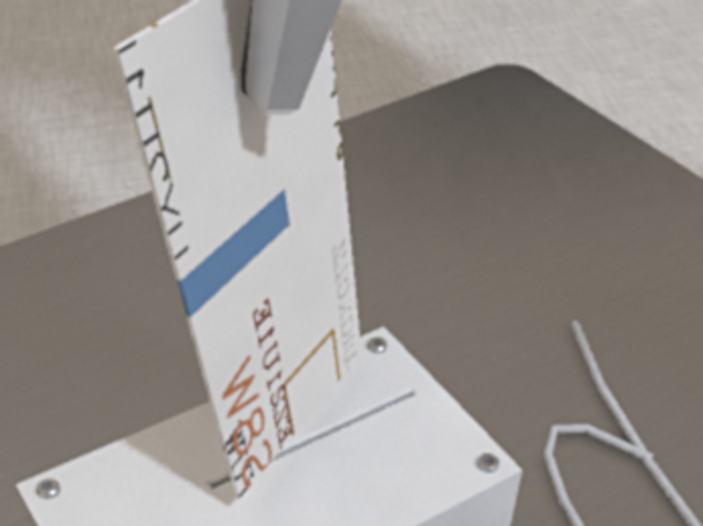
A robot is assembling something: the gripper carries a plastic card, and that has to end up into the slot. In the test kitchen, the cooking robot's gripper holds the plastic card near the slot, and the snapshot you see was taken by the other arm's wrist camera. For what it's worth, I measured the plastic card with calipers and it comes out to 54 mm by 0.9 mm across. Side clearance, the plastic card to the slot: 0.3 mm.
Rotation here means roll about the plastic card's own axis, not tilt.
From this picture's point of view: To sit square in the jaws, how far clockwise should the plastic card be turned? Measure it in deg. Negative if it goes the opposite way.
29
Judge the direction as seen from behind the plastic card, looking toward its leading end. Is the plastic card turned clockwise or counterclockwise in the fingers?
counterclockwise
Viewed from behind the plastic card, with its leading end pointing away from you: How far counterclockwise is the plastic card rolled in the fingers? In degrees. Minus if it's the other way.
29
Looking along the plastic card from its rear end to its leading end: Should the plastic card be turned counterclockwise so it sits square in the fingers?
no
